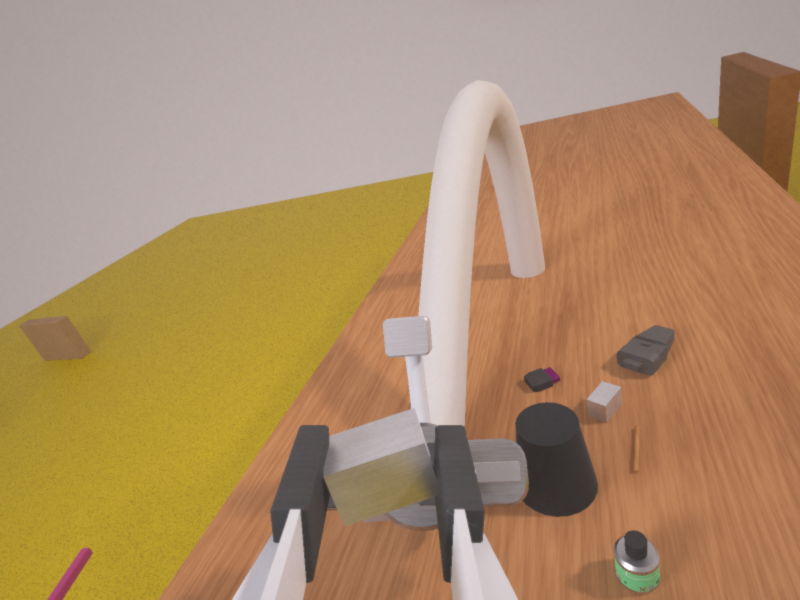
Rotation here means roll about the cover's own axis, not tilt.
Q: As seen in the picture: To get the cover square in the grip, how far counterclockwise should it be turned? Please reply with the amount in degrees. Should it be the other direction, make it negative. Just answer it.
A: -17

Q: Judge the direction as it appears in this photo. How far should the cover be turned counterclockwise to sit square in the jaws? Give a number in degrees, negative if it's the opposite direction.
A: -17

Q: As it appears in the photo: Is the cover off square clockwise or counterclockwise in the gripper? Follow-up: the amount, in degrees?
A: counterclockwise, 17°
